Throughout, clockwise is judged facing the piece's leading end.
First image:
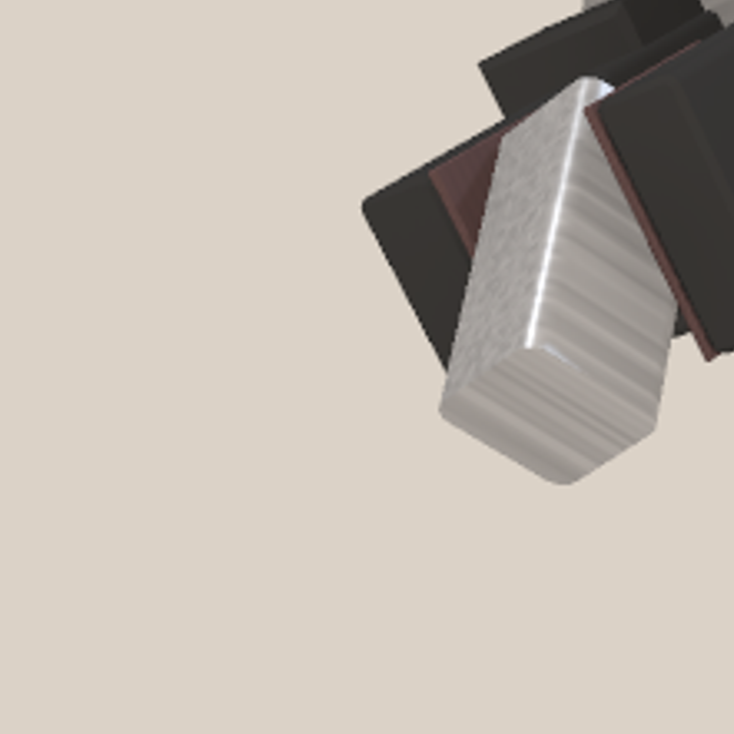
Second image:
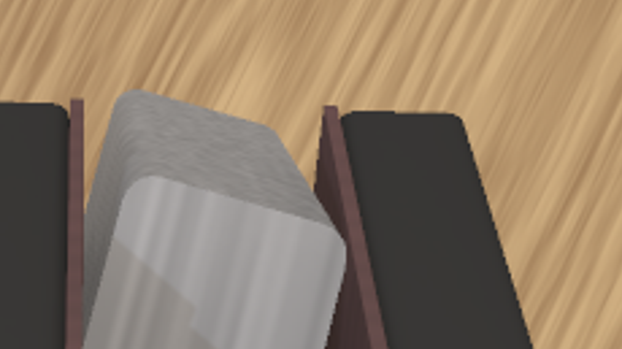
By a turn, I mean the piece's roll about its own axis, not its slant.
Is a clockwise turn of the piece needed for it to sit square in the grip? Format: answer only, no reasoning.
yes
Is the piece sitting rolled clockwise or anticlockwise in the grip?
anticlockwise
